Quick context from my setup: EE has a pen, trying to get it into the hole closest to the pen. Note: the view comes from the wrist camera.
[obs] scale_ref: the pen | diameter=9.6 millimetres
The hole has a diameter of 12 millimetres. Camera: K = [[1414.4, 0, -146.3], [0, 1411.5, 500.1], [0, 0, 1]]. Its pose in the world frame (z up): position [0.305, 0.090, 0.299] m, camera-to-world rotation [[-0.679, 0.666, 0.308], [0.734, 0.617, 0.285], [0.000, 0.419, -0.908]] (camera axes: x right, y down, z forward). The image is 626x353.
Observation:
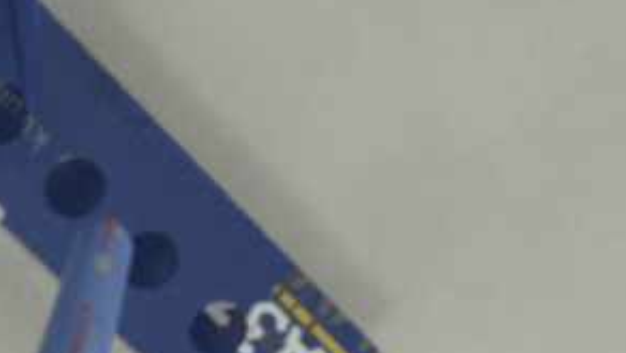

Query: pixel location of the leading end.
(112, 215)

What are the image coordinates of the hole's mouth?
(74, 188)

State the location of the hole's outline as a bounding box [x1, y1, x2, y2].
[44, 157, 105, 218]

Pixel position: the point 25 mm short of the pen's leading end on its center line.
(100, 259)

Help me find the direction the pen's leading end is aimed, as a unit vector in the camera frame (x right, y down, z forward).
[0.24, -0.46, 0.86]

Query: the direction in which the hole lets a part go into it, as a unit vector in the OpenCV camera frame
[0.00, -0.42, 0.91]

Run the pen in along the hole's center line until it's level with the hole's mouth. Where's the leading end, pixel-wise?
(87, 179)

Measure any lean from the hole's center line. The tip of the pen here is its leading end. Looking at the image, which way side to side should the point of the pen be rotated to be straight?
Left

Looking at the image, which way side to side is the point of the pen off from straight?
Right

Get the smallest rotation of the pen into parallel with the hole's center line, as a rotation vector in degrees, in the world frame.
[-8, -12, 0]

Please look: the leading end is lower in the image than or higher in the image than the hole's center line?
Higher

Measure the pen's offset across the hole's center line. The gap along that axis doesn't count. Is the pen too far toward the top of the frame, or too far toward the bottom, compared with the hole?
Too far toward the top

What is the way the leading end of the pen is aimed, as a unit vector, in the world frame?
[-0.20, 0.13, -0.97]

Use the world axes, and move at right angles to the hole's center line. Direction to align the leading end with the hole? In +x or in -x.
+x

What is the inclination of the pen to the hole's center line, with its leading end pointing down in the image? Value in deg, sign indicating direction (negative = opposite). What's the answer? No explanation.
-3

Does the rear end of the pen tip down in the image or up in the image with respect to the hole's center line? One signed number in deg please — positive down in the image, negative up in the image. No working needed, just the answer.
3

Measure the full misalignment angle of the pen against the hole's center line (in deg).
14
